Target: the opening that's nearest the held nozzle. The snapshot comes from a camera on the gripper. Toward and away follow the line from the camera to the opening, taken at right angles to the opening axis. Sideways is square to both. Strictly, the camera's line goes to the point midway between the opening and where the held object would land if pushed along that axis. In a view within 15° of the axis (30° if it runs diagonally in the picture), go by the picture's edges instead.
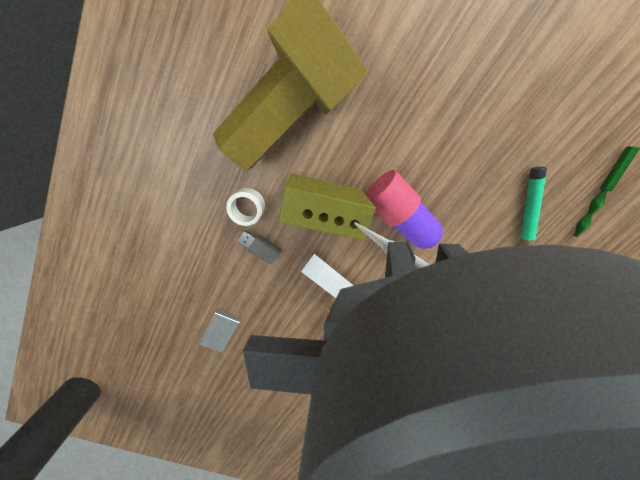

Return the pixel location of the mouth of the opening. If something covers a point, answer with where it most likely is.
(354,224)
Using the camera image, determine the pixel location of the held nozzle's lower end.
(355,223)
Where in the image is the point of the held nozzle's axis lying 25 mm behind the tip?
(373,236)
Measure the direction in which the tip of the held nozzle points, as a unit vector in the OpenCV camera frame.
[-0.30, -0.35, 0.89]
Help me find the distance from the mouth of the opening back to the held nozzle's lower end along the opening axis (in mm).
5.9 mm
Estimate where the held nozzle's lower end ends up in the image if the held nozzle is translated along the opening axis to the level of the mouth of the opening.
(353,220)
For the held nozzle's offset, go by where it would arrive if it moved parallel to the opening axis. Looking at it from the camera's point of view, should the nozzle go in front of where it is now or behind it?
behind
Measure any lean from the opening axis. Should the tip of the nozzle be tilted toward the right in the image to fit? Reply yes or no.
yes
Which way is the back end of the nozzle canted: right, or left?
It's canted right.
